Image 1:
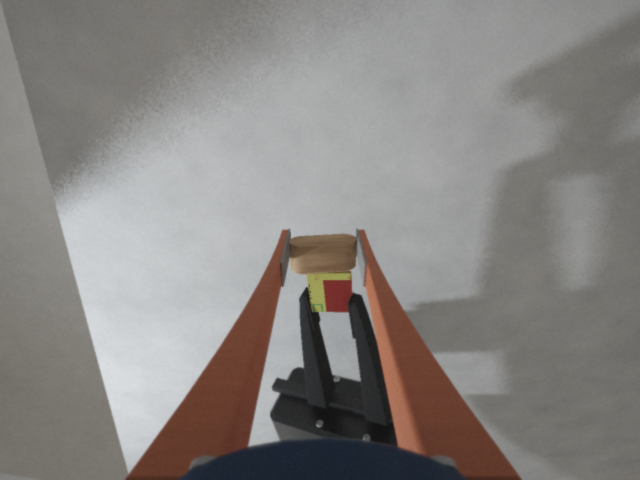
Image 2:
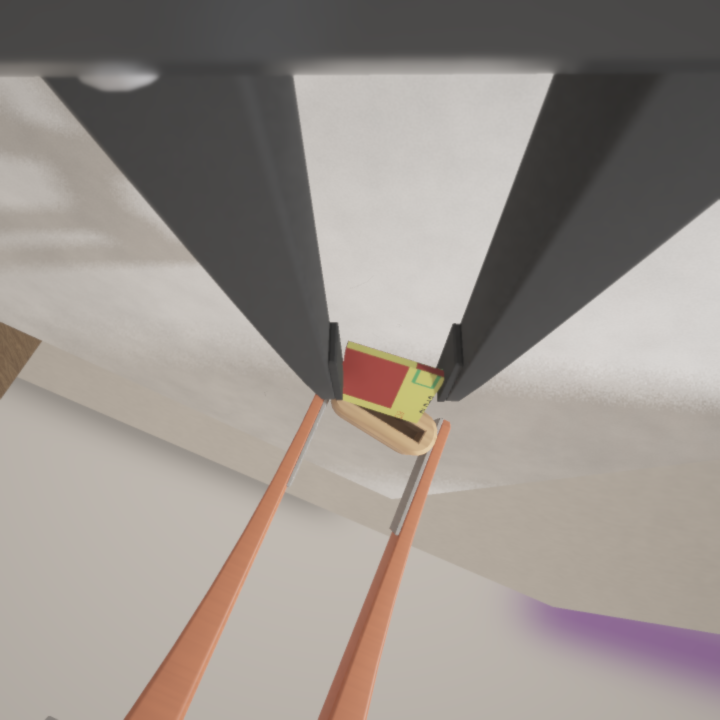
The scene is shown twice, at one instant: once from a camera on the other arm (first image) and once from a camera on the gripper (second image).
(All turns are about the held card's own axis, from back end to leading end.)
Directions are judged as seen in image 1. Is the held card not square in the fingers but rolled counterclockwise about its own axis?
Yes
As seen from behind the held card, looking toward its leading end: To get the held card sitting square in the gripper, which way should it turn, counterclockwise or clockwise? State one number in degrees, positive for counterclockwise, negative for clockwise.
15
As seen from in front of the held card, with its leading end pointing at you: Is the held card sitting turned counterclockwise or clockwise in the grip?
Counterclockwise
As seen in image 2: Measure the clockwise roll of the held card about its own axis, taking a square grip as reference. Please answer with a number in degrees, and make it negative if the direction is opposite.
15
